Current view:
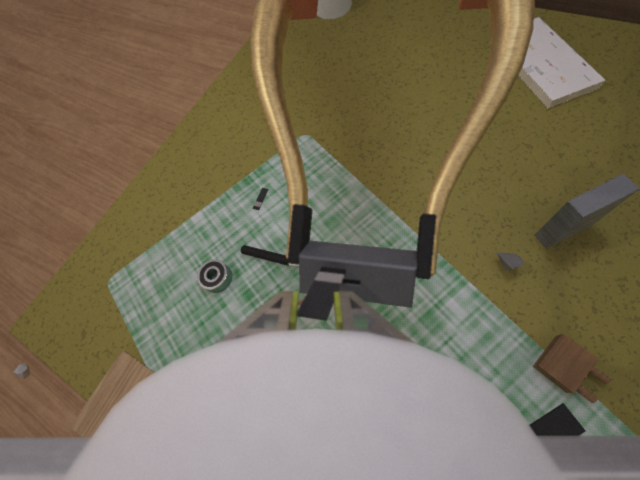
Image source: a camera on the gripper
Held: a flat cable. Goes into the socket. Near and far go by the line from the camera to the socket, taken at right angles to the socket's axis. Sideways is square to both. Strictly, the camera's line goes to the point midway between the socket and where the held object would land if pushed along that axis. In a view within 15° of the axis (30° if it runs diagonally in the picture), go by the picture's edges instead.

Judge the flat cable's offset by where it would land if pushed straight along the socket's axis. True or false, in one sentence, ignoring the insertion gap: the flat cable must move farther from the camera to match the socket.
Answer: True, it must move farther from the camera.
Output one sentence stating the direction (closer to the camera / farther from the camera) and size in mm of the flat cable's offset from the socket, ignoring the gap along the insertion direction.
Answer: The flat cable is 2.7 mm closer to the camera.
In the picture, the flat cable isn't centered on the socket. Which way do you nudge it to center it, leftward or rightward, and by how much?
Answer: Rightward, 6.1 mm
